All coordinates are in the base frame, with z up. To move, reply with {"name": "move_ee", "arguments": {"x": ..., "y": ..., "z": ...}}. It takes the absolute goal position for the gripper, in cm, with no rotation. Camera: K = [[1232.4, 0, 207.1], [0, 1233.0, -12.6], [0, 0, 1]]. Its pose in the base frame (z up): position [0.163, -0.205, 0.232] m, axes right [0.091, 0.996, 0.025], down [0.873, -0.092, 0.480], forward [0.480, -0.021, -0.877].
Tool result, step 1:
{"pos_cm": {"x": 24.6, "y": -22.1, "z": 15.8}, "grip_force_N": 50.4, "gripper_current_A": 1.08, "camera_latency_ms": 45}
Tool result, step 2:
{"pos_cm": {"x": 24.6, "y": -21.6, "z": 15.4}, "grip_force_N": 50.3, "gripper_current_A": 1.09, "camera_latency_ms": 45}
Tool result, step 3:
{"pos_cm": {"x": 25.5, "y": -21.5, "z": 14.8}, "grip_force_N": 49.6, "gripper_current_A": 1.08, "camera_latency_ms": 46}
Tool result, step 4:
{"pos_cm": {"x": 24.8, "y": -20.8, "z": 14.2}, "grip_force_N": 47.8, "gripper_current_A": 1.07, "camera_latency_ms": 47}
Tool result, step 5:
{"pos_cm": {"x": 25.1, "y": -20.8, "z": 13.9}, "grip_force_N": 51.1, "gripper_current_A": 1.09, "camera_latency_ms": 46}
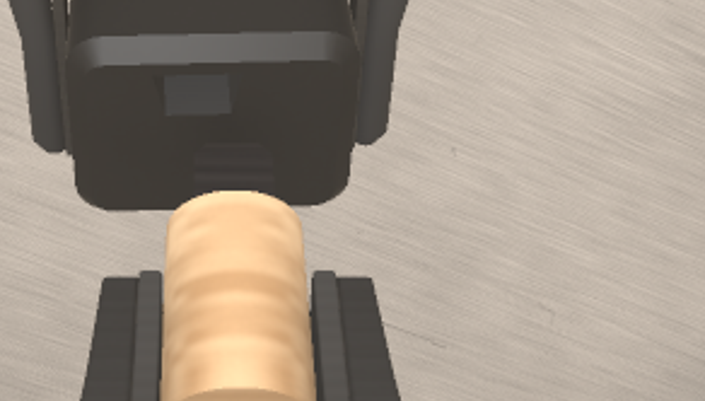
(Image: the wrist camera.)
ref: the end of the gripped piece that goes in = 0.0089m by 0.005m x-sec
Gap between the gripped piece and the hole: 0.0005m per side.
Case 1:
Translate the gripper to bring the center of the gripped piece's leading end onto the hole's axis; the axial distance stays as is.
{"name": "move_ee", "arguments": {"x": 24.3, "y": -21.1, "z": 14.0}}
